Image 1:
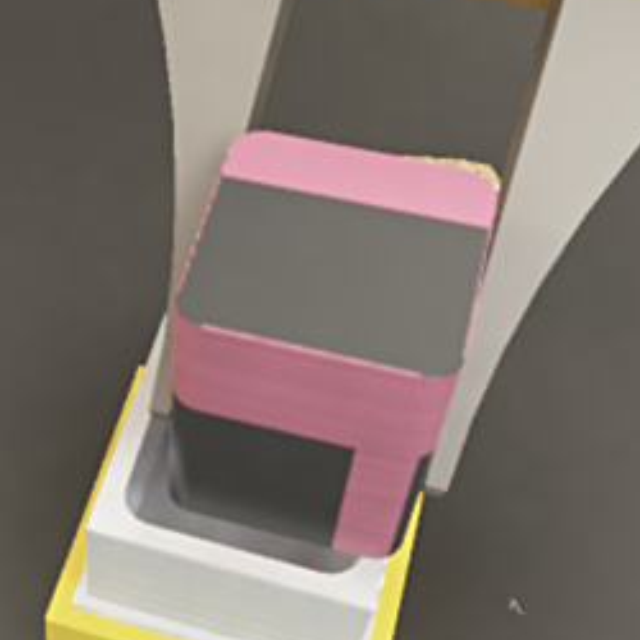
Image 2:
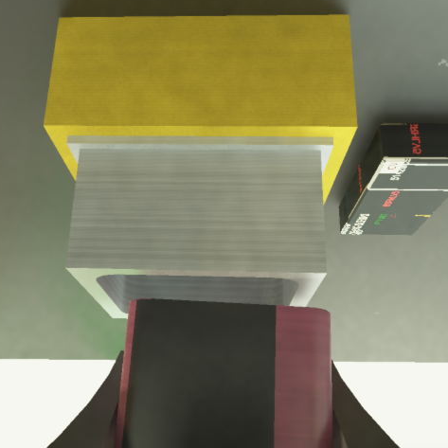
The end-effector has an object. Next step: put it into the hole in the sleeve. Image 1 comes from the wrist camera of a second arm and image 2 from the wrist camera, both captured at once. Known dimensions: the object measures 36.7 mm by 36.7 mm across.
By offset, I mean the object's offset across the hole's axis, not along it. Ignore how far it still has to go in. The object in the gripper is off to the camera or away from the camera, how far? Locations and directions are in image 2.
To the camera, 1 mm.
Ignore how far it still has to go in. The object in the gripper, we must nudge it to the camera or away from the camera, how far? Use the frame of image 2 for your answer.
Away from the camera, 1 mm.
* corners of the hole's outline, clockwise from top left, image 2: [90, 273], [302, 278], [282, 319], [124, 315]
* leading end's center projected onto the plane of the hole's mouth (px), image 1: [300, 455]
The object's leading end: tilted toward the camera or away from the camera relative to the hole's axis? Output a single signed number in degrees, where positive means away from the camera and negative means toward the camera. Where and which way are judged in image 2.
0
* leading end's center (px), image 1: [304, 439]
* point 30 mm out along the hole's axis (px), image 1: [284, 337]
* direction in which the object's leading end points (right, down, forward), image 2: [0.07, -0.93, 0.35]
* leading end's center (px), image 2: [228, 322]
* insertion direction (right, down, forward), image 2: [0.04, -0.94, 0.35]
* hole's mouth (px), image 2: [199, 299]
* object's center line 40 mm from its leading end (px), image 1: [334, 274]
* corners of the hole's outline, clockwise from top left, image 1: [180, 333], [401, 388], [355, 582], [115, 515]
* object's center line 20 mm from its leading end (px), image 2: [223, 424]
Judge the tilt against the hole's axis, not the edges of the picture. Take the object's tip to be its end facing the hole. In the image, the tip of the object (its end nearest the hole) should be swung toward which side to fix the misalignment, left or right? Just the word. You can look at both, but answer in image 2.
left
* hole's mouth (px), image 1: [262, 450]
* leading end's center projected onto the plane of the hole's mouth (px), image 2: [228, 299]
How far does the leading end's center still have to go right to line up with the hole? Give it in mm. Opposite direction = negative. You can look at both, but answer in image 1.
-6
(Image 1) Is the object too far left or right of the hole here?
right
